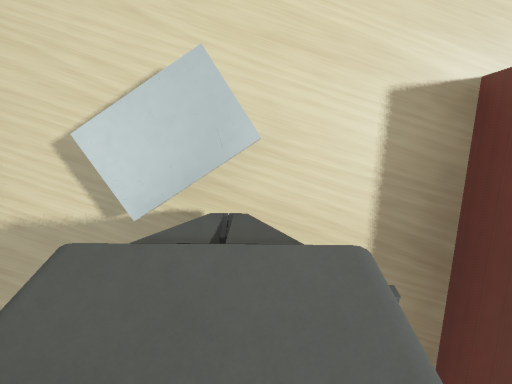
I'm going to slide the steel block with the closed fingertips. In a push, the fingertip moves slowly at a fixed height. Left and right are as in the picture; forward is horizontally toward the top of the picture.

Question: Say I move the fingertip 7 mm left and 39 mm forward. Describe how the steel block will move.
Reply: It slides, and turns counterclockwise by about 25° (seen from above).

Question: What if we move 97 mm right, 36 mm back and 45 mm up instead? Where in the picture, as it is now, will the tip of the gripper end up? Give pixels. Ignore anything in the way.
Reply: (505, 357)
